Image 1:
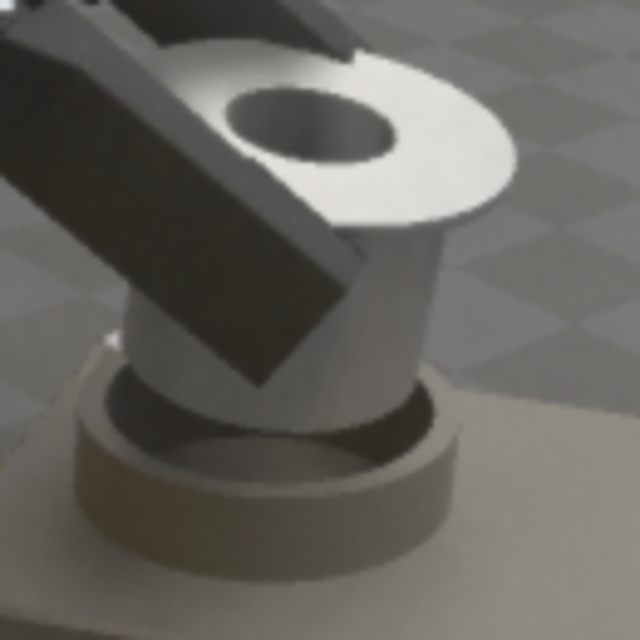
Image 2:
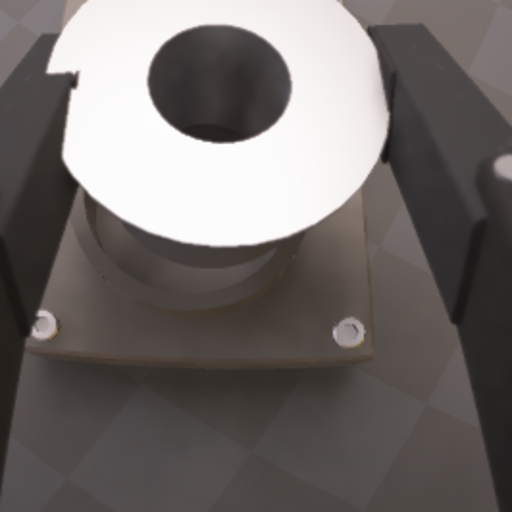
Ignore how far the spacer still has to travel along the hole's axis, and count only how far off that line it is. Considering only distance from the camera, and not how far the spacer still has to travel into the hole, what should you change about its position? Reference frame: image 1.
Move it farther from the camera

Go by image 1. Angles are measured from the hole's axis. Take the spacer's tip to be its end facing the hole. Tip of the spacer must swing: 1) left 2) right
2

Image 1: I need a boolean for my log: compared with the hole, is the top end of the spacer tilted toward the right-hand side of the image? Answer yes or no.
yes

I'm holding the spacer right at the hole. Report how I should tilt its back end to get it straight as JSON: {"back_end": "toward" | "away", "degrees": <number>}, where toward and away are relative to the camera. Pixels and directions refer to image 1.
{"back_end": "away", "degrees": 4}
